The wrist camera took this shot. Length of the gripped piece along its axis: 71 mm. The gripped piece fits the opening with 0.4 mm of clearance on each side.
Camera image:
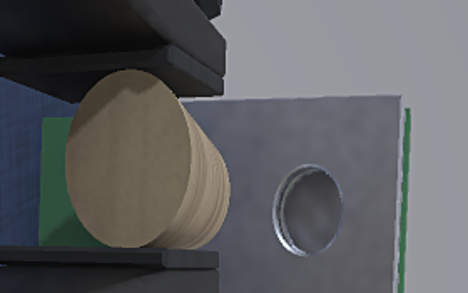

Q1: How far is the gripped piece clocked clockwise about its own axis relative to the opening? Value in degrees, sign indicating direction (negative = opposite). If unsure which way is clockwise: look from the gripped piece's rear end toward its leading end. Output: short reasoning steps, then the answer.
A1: Across its leading end, its midline runs from (186, 249) to (189, 135)
Matched to the opening, that would run from (186, 249) to (189, 135)
So it's rolled about 0°
Final answer: 0
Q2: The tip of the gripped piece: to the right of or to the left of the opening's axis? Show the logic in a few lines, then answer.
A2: Leading end at (187, 192), opening at (307, 210)
Gap along the axis ≈ 81.3 mm
Pushed straight in, it lands at (255, 212)
Its miss has a component of 52.9 px left
Scale that way ≈ 4.71 px/mm
Offset = 52.9 / 4.71 = 11.2 mm
Final answer: Left
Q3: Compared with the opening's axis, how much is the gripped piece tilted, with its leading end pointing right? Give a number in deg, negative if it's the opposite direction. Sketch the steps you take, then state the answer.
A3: Leading end at (187, 192)
50 mm back along its center line: (151, 172)
If it were straight, that would be at (111, 170)
The difference has a component of 38.9 px right
At about 8.2 px/mm, that's 38.9 / 8.2 = 4.7 mm
Its rear end leans asin(4.7 / 50) = 5° that way, so its leading end points left
Final answer: -5
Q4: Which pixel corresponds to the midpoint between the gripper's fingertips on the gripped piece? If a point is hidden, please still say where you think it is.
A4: (142, 175)
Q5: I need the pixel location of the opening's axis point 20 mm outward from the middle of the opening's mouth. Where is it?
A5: (299, 206)
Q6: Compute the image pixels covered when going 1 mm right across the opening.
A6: 4.8
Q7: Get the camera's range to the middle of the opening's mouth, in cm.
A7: 27.1 cm
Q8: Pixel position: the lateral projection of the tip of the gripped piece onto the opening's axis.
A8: (260, 189)
